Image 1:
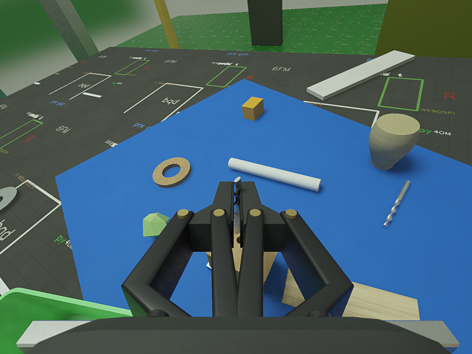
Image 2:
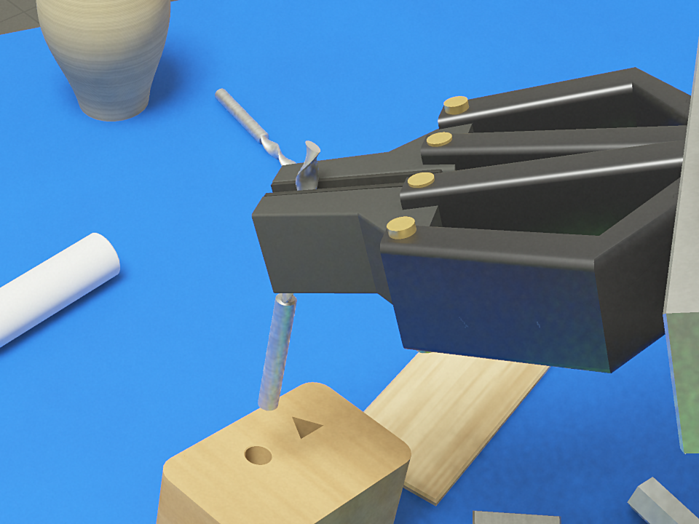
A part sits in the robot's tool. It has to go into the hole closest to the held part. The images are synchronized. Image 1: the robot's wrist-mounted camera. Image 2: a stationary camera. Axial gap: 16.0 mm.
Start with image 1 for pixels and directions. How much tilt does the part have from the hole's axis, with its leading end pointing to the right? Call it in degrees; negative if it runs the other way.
1

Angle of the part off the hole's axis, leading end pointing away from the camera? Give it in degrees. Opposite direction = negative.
0

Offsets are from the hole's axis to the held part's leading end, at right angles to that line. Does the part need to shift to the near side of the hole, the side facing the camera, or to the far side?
far

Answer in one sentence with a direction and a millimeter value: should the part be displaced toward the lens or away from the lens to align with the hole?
It should be displaced 0.8 mm away from the lens.
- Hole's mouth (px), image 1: (240, 239)
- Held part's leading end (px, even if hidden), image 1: (237, 231)
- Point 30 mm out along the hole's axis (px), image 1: (241, 221)
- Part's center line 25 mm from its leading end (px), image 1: (237, 214)
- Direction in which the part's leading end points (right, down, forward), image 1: [0.00, 0.61, 0.79]
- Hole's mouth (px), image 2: (258, 454)
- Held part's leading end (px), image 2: (267, 405)
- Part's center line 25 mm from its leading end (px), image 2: (284, 306)
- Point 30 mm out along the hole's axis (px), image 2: (278, 342)
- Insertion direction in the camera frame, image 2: [-0.17, 0.81, 0.56]
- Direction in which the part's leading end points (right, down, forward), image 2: [-0.16, 0.81, 0.57]
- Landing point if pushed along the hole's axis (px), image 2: (257, 463)
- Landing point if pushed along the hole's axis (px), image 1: (236, 240)

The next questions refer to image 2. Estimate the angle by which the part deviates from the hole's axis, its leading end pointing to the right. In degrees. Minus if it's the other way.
0
